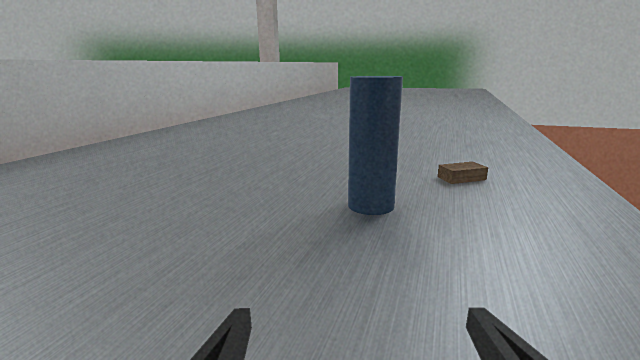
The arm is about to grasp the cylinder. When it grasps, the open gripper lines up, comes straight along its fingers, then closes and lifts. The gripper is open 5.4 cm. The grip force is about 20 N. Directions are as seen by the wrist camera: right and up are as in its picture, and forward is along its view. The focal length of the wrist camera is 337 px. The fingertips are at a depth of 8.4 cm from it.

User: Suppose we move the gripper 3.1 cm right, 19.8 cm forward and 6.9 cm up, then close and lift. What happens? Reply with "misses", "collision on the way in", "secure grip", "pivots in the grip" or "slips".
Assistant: secure grip

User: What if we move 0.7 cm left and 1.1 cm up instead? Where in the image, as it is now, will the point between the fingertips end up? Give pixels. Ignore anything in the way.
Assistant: (330, 273)

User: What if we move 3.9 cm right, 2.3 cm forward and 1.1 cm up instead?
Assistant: (472, 253)
